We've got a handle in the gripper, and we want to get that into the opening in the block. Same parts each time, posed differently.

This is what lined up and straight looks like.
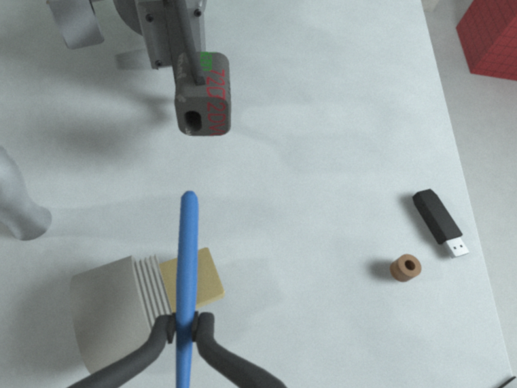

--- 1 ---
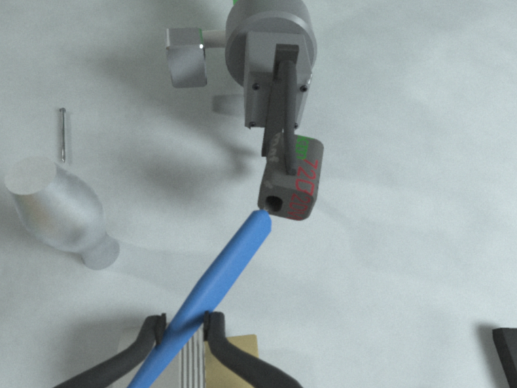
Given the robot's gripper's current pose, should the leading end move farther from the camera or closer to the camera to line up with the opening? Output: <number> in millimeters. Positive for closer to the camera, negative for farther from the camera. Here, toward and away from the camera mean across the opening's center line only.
-17

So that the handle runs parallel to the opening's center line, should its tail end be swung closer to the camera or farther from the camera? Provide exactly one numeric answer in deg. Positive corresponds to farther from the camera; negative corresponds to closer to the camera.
1

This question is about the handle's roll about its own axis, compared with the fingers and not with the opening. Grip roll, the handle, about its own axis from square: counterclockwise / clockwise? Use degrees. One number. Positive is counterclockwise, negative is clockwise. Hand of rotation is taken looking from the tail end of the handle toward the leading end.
31

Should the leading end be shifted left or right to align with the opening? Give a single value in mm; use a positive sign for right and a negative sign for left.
2

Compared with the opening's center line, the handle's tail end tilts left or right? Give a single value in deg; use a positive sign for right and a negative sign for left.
-20

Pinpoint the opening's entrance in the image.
(273, 204)

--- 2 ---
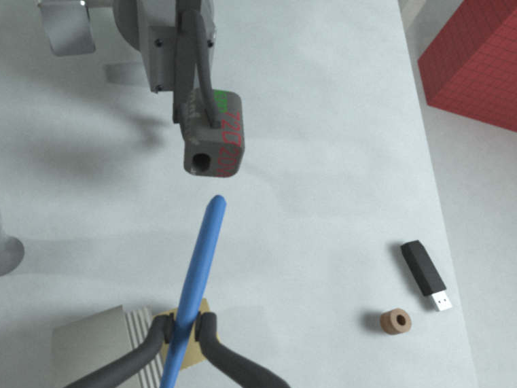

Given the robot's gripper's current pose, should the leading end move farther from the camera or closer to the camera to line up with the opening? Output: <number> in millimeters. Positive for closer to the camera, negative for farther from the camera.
-2

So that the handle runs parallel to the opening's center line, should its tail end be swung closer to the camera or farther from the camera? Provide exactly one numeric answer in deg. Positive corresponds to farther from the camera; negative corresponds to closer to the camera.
1

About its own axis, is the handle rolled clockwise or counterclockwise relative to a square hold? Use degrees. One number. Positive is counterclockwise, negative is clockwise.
-20

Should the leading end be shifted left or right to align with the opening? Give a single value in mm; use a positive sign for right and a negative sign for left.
-9

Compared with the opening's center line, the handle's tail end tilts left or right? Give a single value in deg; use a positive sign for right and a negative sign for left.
-14

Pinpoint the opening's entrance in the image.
(201, 163)
